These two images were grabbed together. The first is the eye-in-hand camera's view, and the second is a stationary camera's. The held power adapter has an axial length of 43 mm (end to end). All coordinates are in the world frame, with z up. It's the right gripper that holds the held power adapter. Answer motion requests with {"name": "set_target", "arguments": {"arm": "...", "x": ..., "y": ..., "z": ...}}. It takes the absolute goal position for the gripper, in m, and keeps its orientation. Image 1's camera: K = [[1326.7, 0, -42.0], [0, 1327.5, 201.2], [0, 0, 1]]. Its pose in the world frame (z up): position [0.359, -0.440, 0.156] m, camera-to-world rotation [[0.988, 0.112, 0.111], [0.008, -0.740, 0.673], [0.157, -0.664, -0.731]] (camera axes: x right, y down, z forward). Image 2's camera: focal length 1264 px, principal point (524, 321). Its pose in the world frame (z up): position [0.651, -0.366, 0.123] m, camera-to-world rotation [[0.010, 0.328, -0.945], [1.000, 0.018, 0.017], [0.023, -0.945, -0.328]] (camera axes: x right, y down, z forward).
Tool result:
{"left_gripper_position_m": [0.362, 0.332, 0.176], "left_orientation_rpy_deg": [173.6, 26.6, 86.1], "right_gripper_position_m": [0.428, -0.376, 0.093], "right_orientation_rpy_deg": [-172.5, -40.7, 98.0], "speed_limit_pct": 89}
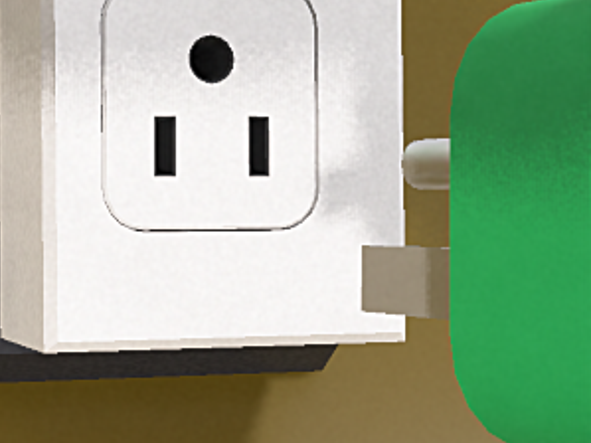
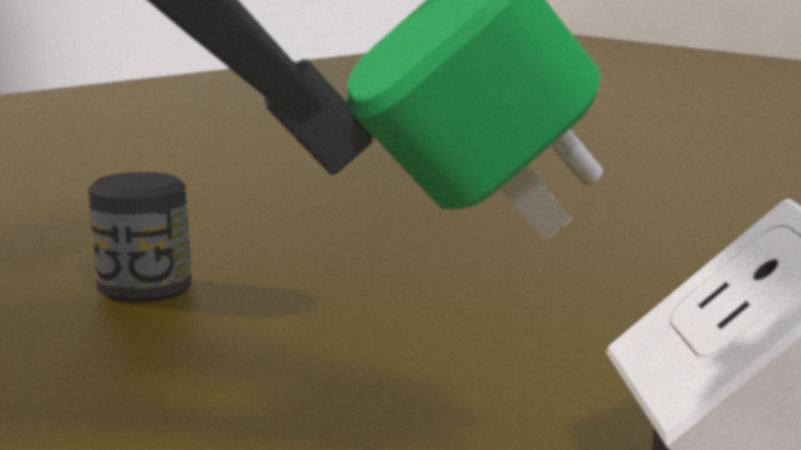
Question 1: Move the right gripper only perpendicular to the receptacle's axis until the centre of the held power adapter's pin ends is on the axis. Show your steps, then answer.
Now at [0.428, -0.376, 0.093]
Move by [-0.006, 0.011, 0.010]
x: 0.428 - 0.006 = 0.422
y: -0.376 + 0.011 = -0.365
z: 0.093 + 0.010 = 0.103
Answer: {"name": "set_target", "arguments": {"arm": "right", "x": 0.422, "y": -0.365, "z": 0.103}}

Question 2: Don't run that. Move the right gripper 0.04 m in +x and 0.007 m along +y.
{"name": "set_target", "arguments": {"arm": "right", "x": 0.468, "y": -0.369, "z": 0.093}}

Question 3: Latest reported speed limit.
89%
